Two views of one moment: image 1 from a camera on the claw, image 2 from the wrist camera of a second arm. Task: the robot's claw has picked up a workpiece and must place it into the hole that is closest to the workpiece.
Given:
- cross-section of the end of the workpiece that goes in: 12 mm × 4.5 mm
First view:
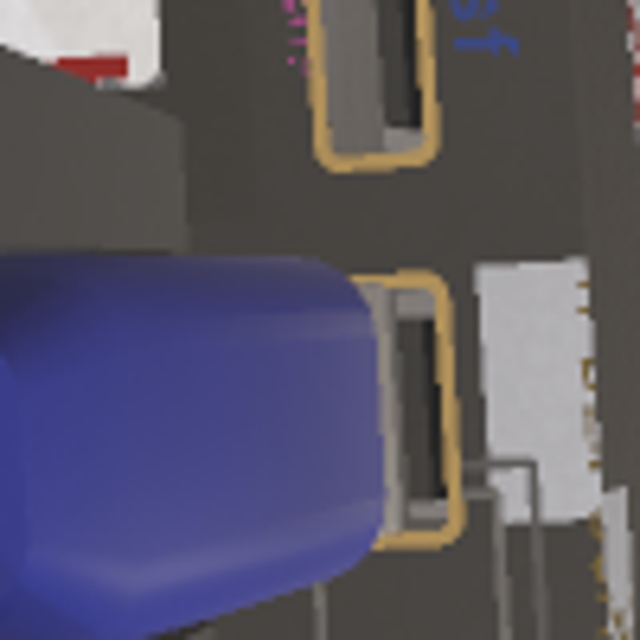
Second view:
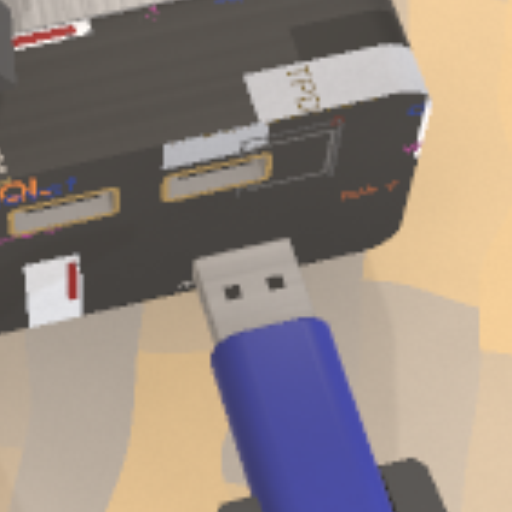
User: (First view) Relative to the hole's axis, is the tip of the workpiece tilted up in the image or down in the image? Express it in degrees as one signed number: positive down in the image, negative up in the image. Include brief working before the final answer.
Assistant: Tip at (349, 409)
30 mm back along its center line: (158, 439)
If it were straight, that would be at (158, 439)
The difference has a component of 0.0 px down in the image
At about 25.04 px/mm, that's 0.0 / 25.04 = 0.0 mm
Its rear end leans asin(0.0 / 30) = 0° that way
Answer: 0
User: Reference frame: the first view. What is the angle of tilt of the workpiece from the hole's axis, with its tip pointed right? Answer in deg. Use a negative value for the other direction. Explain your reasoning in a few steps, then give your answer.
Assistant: Tip at (349, 409)
30 mm back along its center line: (158, 439)
If it were straight, that would be at (158, 439)
The difference has a component of 0.0 px left
At about 23.87 px/mm, that's 0.0 / 23.87 = 0.0 mm
Its rear end leans asin(0.0 / 30) = 0° that way
Answer: 0
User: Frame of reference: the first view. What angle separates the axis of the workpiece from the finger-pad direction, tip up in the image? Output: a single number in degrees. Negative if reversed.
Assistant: 0
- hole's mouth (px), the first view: (394, 411)
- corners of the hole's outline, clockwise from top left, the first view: (338, 292), (434, 286), (449, 530), (354, 535)
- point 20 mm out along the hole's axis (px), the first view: (289, 428)
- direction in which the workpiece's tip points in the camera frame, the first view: [0.27, 0.00, 0.96]
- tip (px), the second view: (240, 256)
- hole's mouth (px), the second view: (217, 177)
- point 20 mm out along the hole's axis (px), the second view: (262, 315)
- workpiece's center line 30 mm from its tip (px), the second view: (312, 476)
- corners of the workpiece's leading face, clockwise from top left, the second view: (193, 258), (289, 236), (286, 254), (191, 276)
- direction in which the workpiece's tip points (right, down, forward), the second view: [-0.24, -0.88, 0.42]
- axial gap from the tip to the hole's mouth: 11.9 mm
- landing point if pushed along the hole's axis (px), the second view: (213, 175)
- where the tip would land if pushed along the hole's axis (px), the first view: (408, 400)
